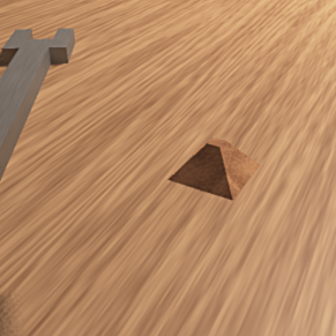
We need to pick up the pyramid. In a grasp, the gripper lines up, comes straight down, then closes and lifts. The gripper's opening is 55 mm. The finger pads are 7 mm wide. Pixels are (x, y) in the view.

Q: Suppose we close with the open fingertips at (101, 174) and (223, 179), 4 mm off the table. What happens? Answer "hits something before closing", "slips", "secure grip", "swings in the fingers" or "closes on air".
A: hits something before closing
